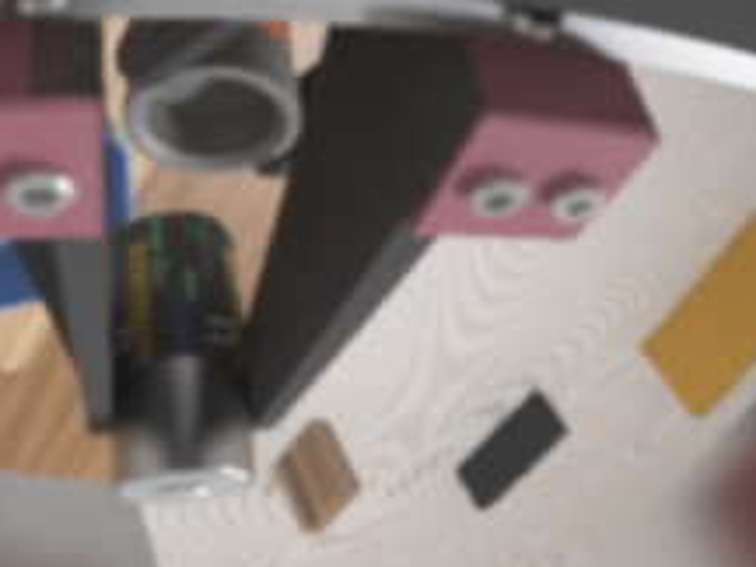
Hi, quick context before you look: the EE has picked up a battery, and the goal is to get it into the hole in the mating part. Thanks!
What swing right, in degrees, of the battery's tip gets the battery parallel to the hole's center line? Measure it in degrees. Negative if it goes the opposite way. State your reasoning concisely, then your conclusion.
Tip at [169, 243]
50 mm back along its center line: [184, 490]
If it were straight, that would be at [162, 491]
The difference has a component of 22.2 px right
At about 5.63 px/mm, that's 22.2 / 5.63 = 3.9 mm
Its rear end leans asin(3.9 / 50) = 4° that way, so its tip points left
Answer: 4
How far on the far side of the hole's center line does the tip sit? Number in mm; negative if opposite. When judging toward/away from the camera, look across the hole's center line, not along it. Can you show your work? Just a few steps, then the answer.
Tip at [169, 243], hole at [211, 126]
Gap along the axis ≈ 24.9 mm
Pushed straight in, it lands at [171, 143]
Its miss has a component of 17.1 px farther from the camera
Scale that way ≈ 2.81 px/mm
Offset = 17.1 / 2.81 = 6.1 mm
Answer: 6.1
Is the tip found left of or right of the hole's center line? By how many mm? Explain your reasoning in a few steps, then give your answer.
Tip at [169, 243], hole at [211, 126]
Gap along the axis ≈ 24.9 mm
Pushed straight in, it lands at [171, 143]
Its miss has a component of 40.0 px left
Scale that way ≈ 4.73 px/mm
Offset = 40.0 / 4.73 = 8.5 mm
Answer: Left, 8.5 mm
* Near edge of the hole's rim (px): [212, 82]
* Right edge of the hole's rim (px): [278, 127]
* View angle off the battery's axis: 59°
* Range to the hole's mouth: 16.6 cm
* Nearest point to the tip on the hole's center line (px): [212, 228]
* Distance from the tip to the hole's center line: 10.4 mm
